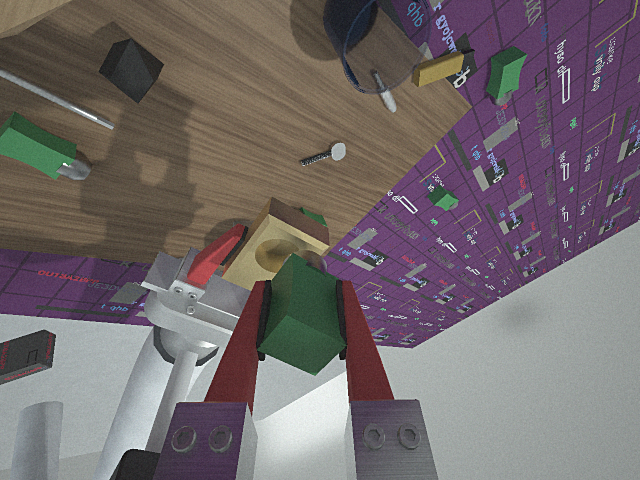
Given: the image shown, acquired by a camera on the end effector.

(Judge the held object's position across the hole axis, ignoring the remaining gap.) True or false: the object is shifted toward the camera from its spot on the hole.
True

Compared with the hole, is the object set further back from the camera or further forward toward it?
Further forward

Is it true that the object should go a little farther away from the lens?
Yes

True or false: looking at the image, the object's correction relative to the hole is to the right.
False

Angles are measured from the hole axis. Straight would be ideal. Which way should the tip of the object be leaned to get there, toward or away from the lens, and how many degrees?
Toward the lens, 10°

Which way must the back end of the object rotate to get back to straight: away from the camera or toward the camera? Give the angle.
Away from the camera, 10°
